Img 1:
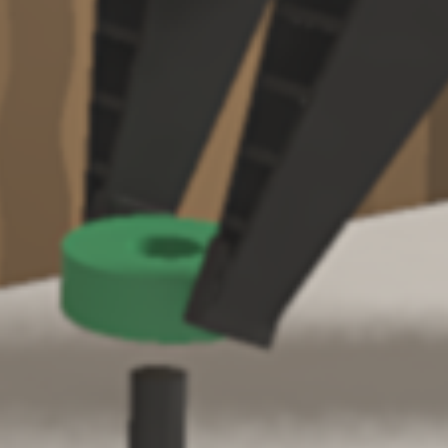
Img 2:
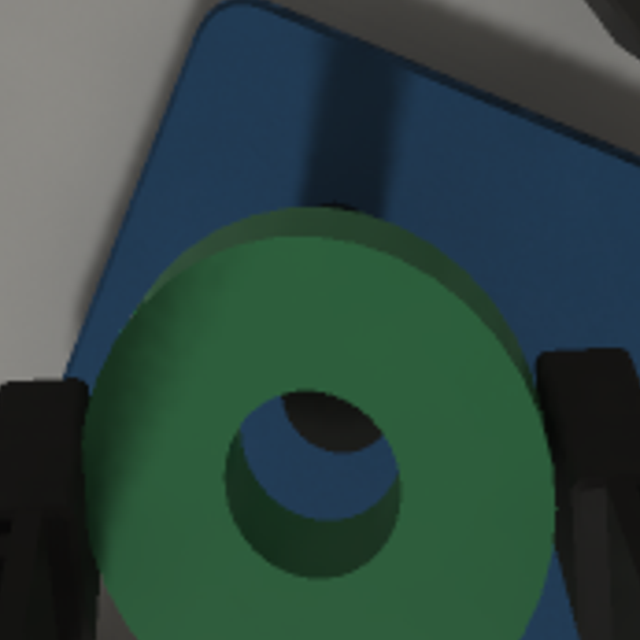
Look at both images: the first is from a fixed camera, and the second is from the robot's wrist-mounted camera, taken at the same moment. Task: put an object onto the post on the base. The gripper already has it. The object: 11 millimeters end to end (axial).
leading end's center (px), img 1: (163, 311)
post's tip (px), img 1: (158, 372)
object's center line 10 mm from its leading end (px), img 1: (165, 252)
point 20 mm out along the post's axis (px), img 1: (161, 253)
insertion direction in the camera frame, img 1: [-0.01, 0.94, 0.34]
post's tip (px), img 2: (339, 391)
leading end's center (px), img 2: (321, 433)
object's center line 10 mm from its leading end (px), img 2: (312, 479)
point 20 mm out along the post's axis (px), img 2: (341, 478)
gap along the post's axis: 11 mm
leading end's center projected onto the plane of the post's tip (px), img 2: (322, 390)
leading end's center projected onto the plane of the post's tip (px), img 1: (161, 375)
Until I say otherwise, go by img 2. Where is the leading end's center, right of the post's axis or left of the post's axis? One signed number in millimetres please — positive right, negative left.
-1
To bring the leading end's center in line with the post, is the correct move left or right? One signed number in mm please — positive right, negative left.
1
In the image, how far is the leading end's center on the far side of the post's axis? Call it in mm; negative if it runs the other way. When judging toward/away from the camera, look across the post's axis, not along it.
0
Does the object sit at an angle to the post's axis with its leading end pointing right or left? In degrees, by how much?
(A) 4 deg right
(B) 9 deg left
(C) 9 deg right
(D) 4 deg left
A
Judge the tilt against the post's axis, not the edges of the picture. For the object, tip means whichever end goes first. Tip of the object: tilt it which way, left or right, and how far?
4° to the left
